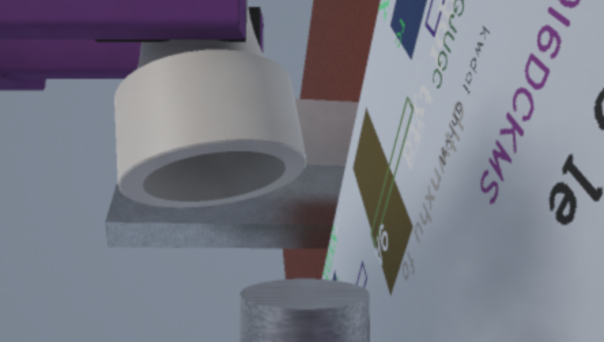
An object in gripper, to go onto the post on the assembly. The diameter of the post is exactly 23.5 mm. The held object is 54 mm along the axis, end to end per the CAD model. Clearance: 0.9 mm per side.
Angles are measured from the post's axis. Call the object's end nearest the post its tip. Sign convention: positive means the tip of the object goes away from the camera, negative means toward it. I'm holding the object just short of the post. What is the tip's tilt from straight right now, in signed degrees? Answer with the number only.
-20
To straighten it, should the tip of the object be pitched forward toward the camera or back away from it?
The tip should be pitched back away from the camera.
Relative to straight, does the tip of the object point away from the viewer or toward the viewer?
toward
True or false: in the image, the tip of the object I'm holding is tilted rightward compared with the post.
True
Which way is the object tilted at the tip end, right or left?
Right
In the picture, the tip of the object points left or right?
right
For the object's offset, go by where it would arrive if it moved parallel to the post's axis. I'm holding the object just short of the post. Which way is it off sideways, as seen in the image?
Left.
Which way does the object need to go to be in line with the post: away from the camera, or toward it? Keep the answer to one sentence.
It needs to go away from the camera.
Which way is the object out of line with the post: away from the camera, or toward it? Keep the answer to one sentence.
It is out of line toward the camera.
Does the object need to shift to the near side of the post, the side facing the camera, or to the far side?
far
